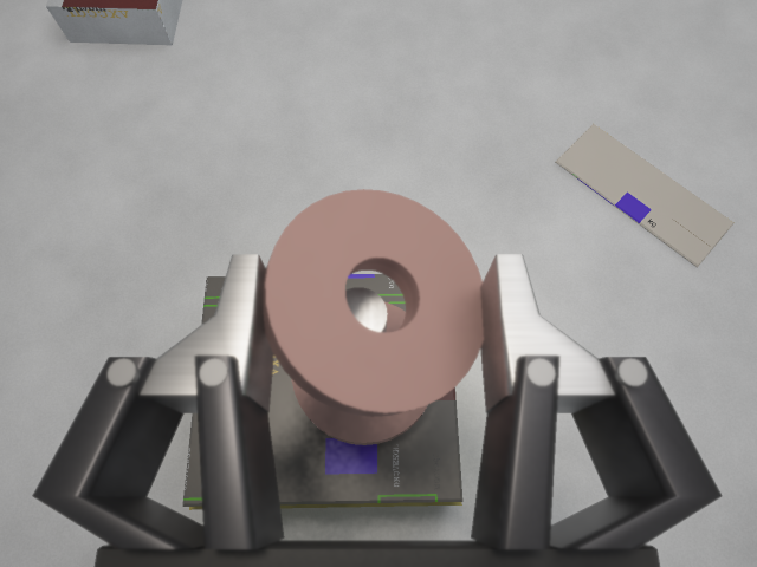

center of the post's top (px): (358, 314)

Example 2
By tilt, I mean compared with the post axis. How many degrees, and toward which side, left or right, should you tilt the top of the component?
18 degrees, left

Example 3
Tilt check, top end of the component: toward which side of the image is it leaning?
Right
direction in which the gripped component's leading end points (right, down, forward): [-0.32, 0.31, 0.89]
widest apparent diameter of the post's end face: 57 px
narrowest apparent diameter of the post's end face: 54 px

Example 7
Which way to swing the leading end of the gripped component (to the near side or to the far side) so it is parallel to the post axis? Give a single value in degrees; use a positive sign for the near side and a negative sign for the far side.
3
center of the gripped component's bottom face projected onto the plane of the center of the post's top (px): (371, 317)
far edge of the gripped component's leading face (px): (365, 206)

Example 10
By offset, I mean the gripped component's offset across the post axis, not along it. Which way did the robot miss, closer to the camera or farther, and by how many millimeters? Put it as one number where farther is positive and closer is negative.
-1 mm
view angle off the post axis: 18°
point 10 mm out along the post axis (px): (356, 299)
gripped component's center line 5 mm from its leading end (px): (378, 298)
